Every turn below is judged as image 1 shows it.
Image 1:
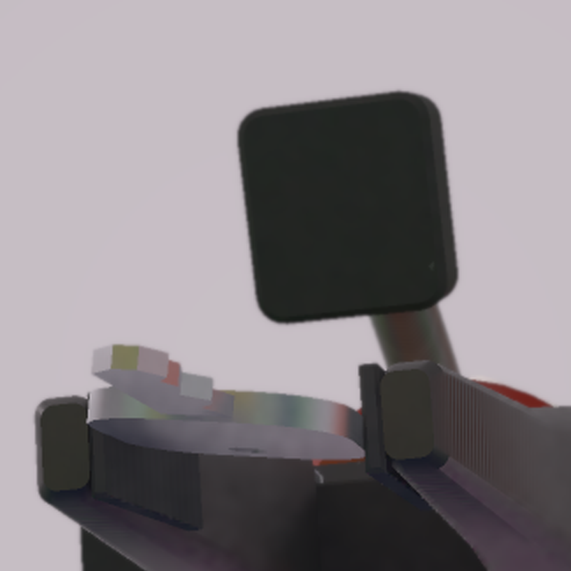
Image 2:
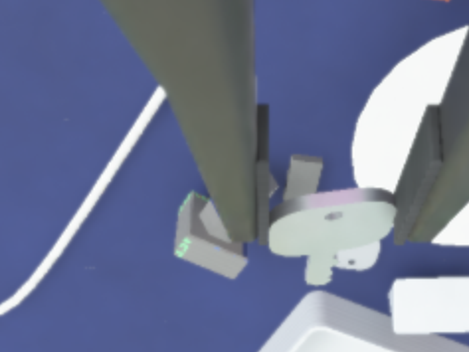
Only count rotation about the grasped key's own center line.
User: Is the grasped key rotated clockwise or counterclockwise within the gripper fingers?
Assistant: clockwise
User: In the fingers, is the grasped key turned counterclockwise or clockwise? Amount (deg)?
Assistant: 8° clockwise
